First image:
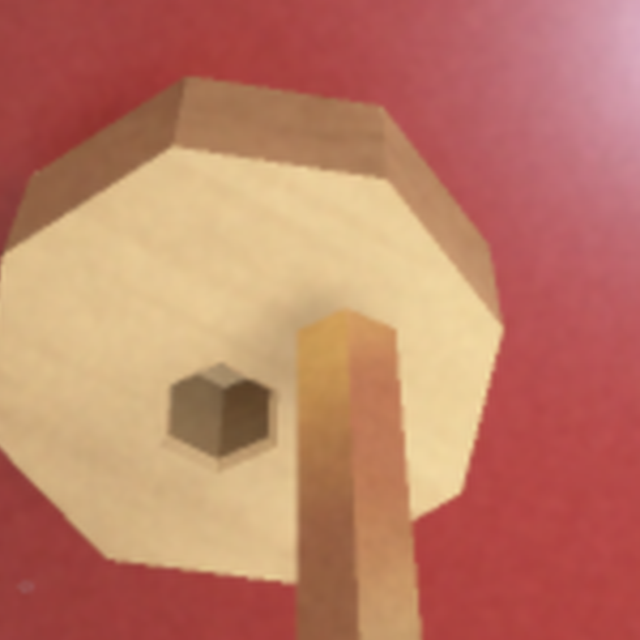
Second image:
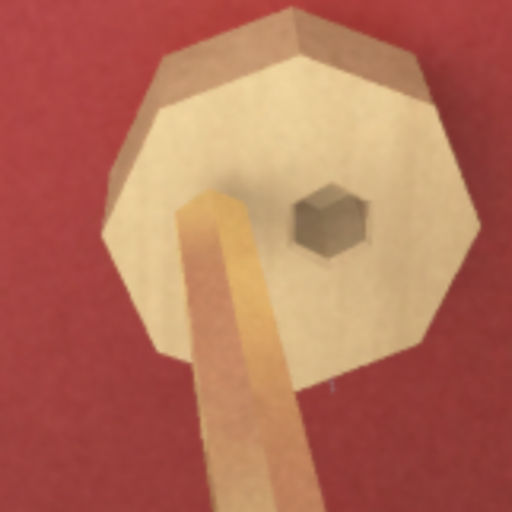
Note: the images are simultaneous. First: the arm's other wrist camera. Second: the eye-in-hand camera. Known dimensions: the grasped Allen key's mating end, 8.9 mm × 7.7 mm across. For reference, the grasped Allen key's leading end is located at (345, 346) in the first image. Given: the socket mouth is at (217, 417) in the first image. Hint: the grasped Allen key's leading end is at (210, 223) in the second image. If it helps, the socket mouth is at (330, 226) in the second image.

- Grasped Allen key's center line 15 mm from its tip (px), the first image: (351, 495)
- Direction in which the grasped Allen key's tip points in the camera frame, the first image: [-0.05, -0.48, 0.87]
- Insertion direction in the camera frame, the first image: [-0.03, -0.37, 0.93]
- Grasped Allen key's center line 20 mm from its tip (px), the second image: (232, 333)
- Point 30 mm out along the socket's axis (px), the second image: (365, 425)
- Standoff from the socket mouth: 4 mm
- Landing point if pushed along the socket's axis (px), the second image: (210, 201)
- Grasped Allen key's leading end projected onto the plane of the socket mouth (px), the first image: (345, 315)
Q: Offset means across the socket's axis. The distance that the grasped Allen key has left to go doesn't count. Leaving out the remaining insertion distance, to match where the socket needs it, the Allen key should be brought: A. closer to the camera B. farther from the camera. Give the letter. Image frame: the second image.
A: B
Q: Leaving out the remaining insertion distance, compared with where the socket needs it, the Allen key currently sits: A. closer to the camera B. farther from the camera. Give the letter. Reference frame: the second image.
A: A
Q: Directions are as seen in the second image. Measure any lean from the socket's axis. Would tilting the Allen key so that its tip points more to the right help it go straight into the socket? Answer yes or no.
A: yes
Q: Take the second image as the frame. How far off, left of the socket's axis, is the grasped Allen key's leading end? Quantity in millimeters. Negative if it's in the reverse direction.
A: +13
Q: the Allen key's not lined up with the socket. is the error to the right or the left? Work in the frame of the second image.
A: to the left
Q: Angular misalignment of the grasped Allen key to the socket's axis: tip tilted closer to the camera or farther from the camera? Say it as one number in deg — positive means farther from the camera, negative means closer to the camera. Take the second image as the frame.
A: +4
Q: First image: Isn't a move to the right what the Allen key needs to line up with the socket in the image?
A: No
